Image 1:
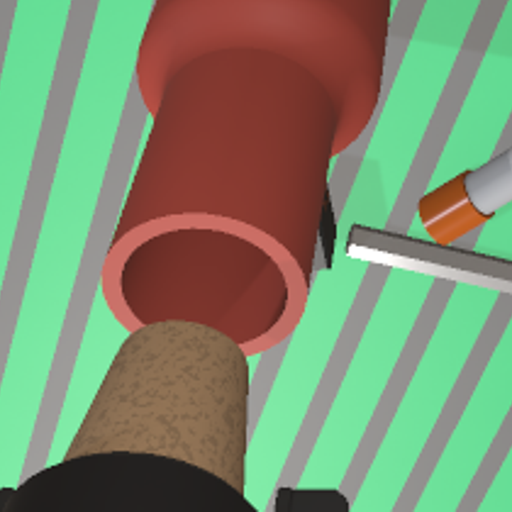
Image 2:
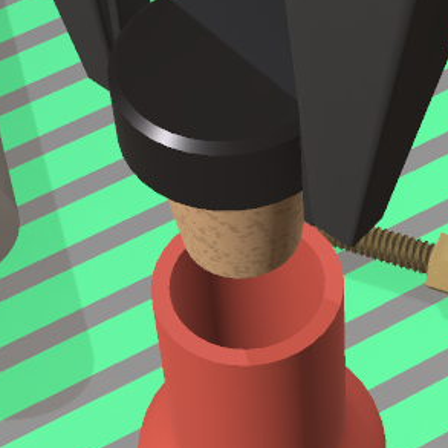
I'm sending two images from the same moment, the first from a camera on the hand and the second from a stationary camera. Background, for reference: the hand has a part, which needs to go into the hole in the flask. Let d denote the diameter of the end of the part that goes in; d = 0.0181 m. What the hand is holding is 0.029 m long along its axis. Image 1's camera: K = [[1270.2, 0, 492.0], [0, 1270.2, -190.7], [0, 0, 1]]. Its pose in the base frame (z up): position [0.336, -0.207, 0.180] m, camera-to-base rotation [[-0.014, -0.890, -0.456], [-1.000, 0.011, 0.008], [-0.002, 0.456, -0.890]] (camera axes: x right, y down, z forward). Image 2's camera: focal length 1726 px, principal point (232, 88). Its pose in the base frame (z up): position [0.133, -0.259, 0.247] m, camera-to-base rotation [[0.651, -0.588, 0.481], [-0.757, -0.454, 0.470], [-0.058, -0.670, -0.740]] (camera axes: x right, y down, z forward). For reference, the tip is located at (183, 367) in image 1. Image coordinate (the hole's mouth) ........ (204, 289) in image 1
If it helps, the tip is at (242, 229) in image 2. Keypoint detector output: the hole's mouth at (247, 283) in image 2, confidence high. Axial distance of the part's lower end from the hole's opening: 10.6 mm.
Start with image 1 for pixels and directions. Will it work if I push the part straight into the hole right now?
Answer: Yes. It's lined up and straight, so slide it straight in.
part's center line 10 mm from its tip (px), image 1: (160, 451)
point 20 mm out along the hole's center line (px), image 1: (164, 446)
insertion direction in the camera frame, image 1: [0.00, -0.46, 0.89]
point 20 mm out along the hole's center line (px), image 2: (238, 179)
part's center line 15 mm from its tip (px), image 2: (234, 146)
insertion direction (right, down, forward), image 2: [0.06, 0.67, 0.74]
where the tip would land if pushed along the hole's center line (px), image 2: (246, 282)
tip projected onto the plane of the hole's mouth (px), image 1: (203, 289)
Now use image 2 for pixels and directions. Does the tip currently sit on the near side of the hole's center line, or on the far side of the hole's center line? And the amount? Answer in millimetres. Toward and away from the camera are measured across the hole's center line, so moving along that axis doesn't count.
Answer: 0.2 mm to the far side
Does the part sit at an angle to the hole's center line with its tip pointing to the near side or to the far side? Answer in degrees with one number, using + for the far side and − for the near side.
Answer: -0.2
